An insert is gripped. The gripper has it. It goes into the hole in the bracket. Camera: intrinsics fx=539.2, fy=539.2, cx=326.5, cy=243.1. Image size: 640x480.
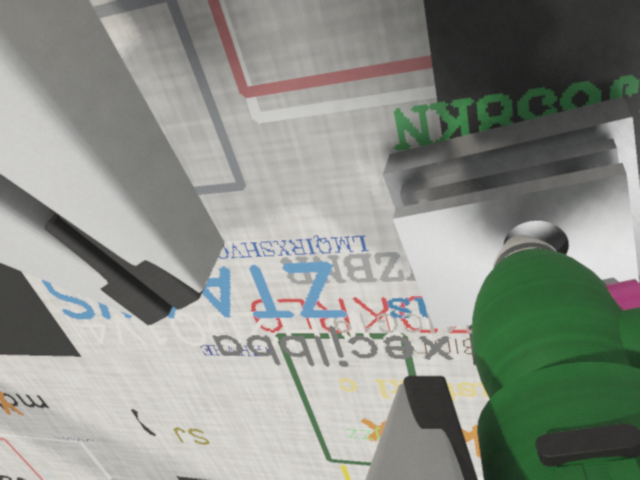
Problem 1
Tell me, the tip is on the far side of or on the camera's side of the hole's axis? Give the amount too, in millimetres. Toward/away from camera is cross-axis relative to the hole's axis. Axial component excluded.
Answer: Camera's side, 5 mm

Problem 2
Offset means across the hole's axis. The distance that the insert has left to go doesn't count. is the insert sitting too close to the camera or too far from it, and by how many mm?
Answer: too close to the camera, 5 mm

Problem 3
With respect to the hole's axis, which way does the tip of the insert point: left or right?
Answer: Left

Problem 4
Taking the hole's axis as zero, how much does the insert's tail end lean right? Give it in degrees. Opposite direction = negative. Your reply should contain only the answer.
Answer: 8
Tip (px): [520, 248]
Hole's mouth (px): [535, 246]
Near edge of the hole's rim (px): [534, 221]
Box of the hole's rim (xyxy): [503, 221, 569, 270]
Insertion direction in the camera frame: [0.24, -0.59, 0.77]
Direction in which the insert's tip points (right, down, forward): [0.11, -0.58, 0.81]
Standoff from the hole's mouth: 6 mm
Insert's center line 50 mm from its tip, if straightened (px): [529, 419]
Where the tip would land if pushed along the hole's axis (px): [519, 233]
